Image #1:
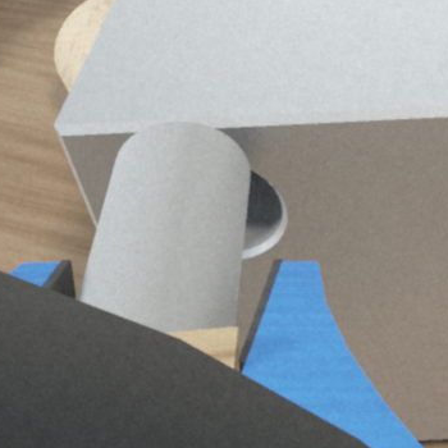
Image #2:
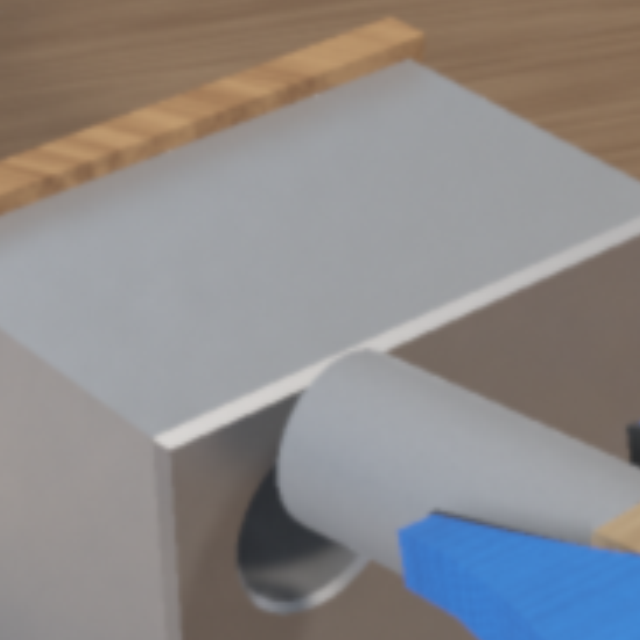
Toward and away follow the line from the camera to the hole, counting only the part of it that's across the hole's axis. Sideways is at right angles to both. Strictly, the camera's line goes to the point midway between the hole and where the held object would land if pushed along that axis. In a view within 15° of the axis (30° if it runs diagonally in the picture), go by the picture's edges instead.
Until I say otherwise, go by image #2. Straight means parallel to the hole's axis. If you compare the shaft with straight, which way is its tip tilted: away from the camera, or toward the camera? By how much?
Toward the camera, 2 degrees
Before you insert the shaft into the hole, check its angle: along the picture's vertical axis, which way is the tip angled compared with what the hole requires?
Down
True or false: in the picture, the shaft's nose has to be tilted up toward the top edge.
True
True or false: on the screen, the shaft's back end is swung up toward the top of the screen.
True
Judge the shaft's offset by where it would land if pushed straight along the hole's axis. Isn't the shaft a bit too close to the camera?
Yes
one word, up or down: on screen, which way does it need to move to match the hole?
down
